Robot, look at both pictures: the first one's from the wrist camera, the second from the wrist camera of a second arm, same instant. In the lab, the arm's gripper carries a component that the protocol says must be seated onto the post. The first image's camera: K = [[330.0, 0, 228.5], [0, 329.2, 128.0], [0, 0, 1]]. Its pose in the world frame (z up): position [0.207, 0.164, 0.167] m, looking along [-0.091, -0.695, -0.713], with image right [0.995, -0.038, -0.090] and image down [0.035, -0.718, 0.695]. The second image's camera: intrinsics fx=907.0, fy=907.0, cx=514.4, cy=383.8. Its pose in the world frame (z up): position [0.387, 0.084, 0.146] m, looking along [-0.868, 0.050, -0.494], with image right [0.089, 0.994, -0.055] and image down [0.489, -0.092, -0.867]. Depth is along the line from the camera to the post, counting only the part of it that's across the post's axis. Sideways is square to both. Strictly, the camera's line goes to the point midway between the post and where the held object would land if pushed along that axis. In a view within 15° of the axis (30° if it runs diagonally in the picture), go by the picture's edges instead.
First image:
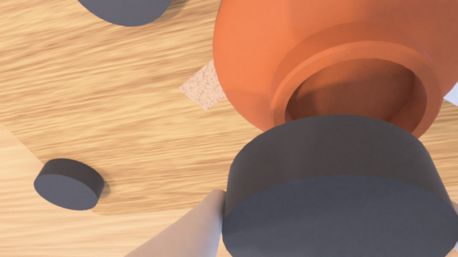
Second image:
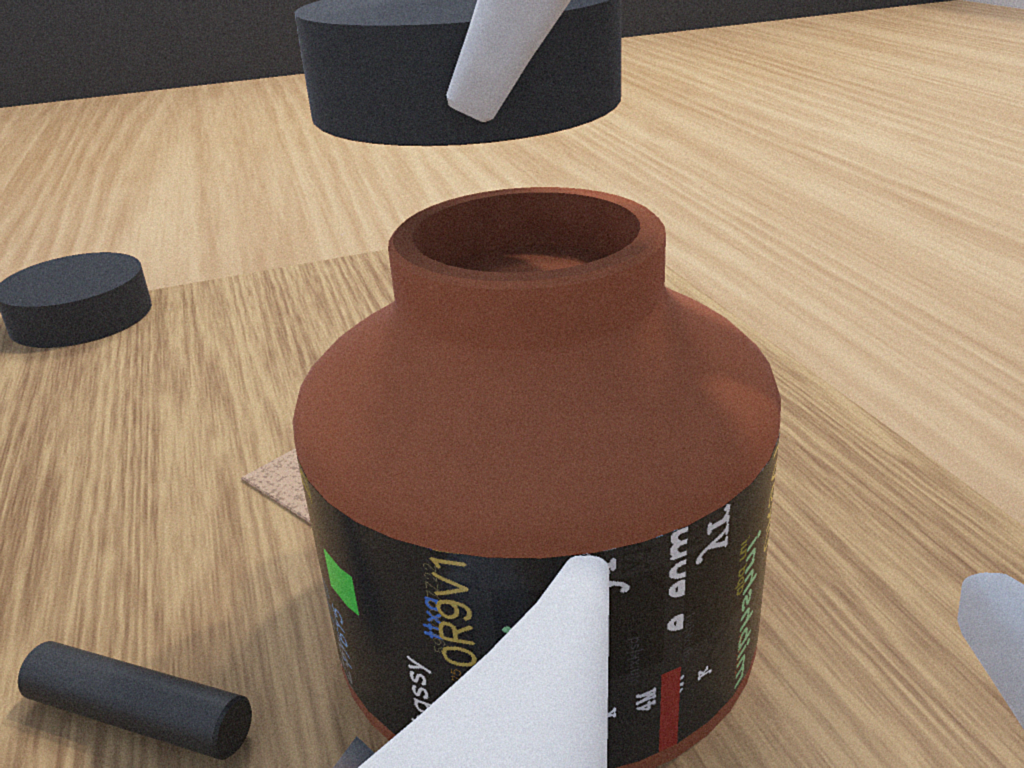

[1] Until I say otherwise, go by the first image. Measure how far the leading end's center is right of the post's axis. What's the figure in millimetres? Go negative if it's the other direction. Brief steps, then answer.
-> Leading end at (324, 185), post at (352, 115)
Gap along the axis ≈ 19.9 mm
Pushed straight on, it lands at (317, 134)
Its miss has a component of 38.3 px left
Scale that way ≈ 3.39 px/mm
Offset = 38.3 / 3.39 = 11.3 mm
So: -11.3
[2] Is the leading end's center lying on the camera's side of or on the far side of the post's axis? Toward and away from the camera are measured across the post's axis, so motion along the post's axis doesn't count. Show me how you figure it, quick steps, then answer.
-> The first image: leading end at (324, 185), post at (352, 115)
The second image: leading end at (467, 104), post at (525, 228)
Let g be the gap along the axis, d the offset away from the first image's camera, and s the offset to the right in the first image
s ≈ -11.3 mm
In the first image it looks 16.9 mm out along the axis: 0.69 g + 0.72 d + 0.06 s = 16.9
In the second image it looks 21.6 mm out along the axis: 0.94 g - 0.13 d - 0.31 s = 21.6
Solving: g = 20.0 mm, d = 5.3 mm
So: far side
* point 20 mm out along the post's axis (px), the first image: (366, 168)
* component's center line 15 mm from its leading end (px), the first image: (331, 235)
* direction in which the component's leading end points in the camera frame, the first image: [0.09, -0.70, 0.71]
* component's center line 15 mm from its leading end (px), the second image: (459, 12)
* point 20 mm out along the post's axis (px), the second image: (519, 113)
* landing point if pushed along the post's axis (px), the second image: (475, 215)
